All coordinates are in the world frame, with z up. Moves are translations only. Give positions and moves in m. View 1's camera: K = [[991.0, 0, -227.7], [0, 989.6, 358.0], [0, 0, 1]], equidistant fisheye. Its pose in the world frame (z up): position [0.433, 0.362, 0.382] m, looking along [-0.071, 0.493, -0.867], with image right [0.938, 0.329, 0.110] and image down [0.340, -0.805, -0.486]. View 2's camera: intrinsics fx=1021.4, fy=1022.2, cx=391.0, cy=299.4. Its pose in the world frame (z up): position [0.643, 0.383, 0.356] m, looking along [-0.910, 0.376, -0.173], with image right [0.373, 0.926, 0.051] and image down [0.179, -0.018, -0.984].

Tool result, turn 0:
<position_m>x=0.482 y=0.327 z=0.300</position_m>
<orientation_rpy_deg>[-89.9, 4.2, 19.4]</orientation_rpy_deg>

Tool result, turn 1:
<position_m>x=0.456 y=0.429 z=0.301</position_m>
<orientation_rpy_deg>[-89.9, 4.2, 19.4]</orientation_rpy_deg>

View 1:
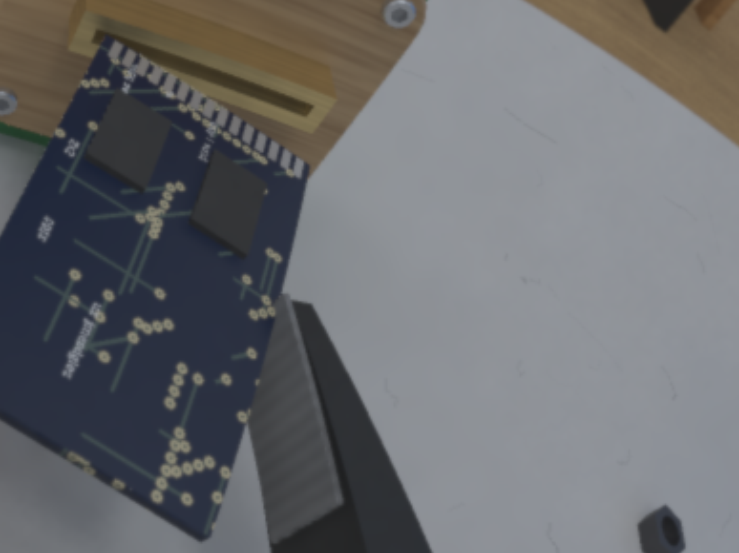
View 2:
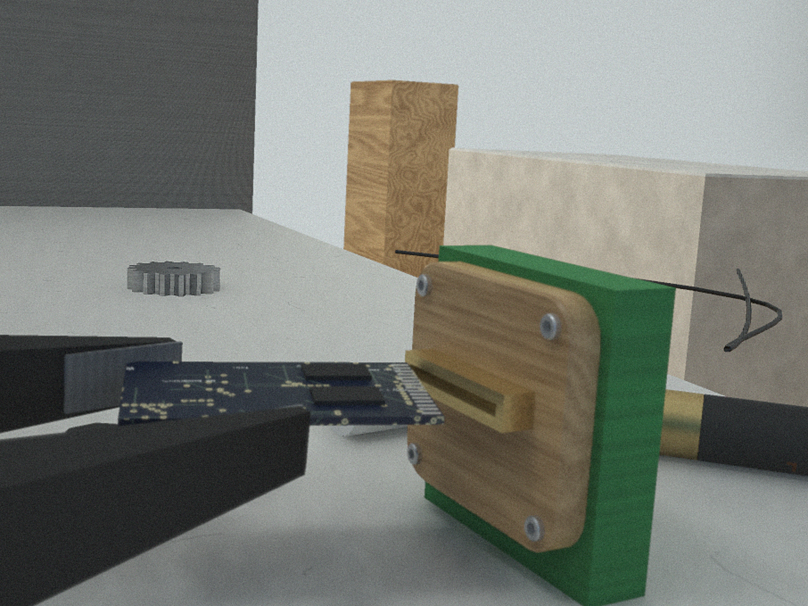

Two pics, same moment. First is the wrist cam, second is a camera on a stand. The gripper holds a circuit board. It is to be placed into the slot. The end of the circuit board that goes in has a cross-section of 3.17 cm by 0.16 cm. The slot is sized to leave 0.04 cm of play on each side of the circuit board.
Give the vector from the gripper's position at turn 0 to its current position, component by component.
x=-0.026 y=0.102 z=0.001
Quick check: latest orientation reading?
[-89.9, 4.2, 19.4]
